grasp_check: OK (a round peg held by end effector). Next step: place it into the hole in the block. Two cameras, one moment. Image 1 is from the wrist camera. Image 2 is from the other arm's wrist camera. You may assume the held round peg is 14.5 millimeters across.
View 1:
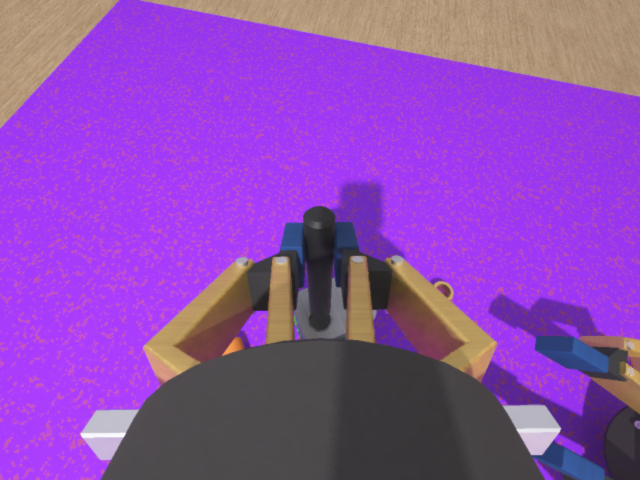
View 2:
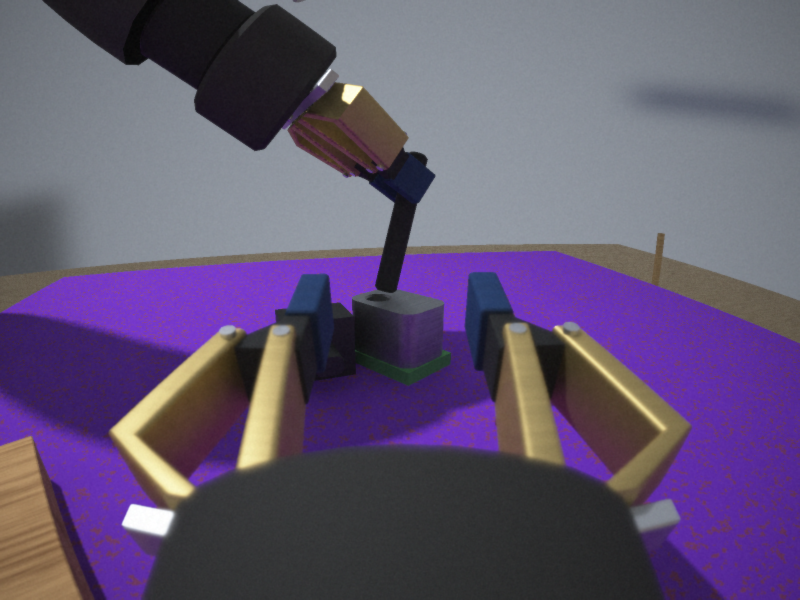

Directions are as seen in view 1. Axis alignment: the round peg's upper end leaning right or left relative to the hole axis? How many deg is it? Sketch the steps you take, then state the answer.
Tip at (320, 310)
50 mm back along its center line: (319, 269)
If it were straight, that would be at (326, 293)
The difference has a component of 6.3 px left
At about 1.83 px/mm, that's 6.3 / 1.83 = 3.4 mm
Its upper end leans asin(3.4 / 50) = 4° that way, so its tip points right
So: Left, 4°
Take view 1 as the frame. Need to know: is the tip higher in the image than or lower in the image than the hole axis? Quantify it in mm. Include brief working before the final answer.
Tip at (320, 310), hole at (320, 318)
Gap along the axis ≈ 3.6 mm
Pushed straight in, it lands at (319, 311)
Its miss has a component of 7.0 px up in the image
Scale that way ≈ 1.46 px/mm
Offset = 7.0 / 1.46 = 4.8 mm
So: Higher, 4.8 mm
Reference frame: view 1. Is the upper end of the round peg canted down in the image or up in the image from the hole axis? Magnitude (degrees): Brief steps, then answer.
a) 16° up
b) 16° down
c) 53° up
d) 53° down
Tip at (320, 310)
50 mm back along its center line: (319, 269)
If it were straight, that would be at (326, 293)
The difference has a component of 24.9 px up in the image
At about 1.78 px/mm, that's 24.9 / 1.78 = 14.0 mm
Its upper end leans asin(14.0 / 50) = 16° that way, so its tip points down in the image
So: a
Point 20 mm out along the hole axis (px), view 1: (322, 313)
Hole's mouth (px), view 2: (378, 297)
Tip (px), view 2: (384, 291)
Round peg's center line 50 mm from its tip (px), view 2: (402, 216)
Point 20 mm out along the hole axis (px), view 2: (378, 267)
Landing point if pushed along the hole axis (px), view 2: (384, 296)
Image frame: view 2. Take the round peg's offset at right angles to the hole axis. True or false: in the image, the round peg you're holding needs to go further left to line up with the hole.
True
